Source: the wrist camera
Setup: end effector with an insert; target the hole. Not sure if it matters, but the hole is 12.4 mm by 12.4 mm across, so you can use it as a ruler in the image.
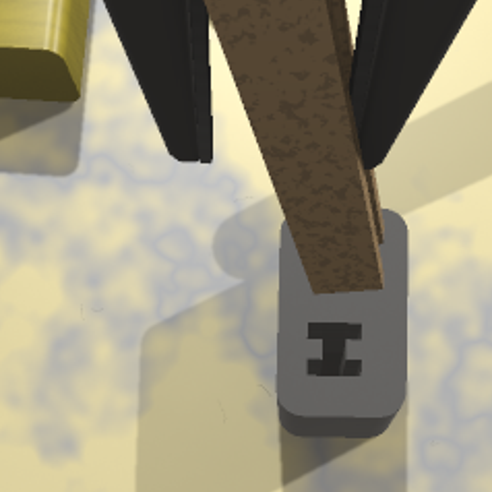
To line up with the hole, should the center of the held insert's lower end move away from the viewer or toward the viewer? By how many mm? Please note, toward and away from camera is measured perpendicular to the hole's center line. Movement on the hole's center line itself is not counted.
2.8 mm toward
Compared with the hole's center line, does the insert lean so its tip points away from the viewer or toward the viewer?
Toward
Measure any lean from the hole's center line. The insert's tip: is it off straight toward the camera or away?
Toward, by 6°.
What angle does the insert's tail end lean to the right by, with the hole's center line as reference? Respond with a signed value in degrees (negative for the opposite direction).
-13
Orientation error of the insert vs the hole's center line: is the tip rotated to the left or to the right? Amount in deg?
13° right
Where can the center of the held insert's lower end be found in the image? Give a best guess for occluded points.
[349, 260]
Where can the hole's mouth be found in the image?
[334, 349]
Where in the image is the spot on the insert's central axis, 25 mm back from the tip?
[325, 172]
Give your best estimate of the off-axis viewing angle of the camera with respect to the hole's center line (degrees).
16
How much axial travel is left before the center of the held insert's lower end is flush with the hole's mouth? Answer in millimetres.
44.8 mm
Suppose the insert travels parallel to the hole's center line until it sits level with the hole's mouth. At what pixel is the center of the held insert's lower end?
[335, 337]
